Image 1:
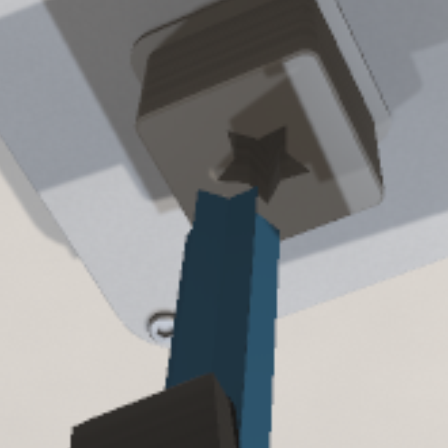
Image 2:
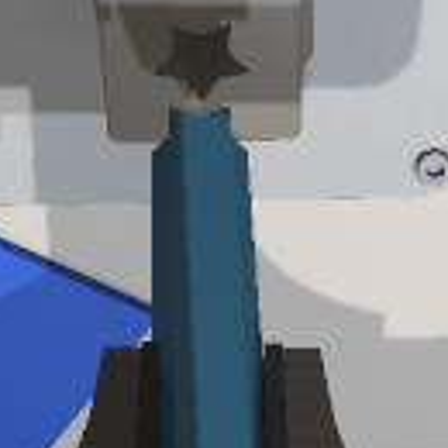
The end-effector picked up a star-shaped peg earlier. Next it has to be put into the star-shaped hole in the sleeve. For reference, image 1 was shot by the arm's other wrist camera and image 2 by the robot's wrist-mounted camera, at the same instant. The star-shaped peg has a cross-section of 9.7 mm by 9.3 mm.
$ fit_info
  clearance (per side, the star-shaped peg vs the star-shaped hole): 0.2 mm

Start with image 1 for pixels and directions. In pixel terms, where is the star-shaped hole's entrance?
(261, 163)

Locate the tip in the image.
(231, 220)

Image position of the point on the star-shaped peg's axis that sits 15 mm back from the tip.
(222, 315)

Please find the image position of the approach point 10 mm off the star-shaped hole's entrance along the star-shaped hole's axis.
(261, 212)

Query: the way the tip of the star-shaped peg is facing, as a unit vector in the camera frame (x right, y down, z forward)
[0.07, -0.63, 0.77]

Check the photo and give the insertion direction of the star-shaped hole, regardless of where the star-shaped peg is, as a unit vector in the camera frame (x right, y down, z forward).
[0.04, -0.58, 0.81]

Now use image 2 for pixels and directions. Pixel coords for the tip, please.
(199, 138)

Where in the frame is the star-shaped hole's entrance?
(201, 60)

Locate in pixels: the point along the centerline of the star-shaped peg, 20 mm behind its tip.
(204, 274)

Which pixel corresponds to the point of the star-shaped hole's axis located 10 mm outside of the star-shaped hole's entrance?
(199, 113)

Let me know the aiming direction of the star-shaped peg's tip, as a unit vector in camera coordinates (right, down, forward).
[-0.03, -0.71, 0.70]

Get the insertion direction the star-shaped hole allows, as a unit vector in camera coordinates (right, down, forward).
[0.01, -0.67, 0.74]

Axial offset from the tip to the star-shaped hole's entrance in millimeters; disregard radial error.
9.6 mm

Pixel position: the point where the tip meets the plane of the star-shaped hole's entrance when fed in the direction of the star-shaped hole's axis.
(200, 86)

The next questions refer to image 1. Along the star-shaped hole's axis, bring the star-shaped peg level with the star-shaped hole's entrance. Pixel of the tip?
(233, 172)

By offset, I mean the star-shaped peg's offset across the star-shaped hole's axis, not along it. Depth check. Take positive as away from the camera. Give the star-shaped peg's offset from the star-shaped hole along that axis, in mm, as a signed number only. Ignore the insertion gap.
+1.3

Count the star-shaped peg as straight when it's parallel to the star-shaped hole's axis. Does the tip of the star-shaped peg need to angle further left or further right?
Further left

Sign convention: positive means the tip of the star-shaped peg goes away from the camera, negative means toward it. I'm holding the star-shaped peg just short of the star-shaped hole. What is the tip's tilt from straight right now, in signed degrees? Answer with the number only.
-3

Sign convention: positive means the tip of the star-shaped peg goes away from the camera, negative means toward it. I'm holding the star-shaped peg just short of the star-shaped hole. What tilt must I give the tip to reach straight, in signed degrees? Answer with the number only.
3

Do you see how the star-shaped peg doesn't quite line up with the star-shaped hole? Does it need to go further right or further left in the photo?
It needs to go further right.

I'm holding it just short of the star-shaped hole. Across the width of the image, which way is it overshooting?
To the left.
